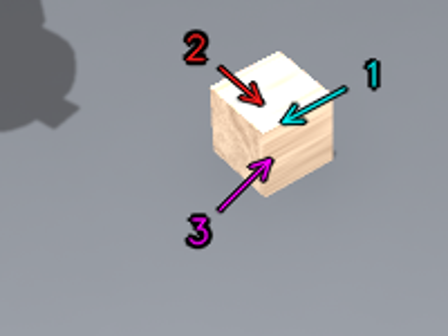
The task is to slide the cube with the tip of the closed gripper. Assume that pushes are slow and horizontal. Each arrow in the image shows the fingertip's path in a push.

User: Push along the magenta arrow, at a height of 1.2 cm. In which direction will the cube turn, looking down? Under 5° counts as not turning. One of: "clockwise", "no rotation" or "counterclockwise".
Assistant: counterclockwise
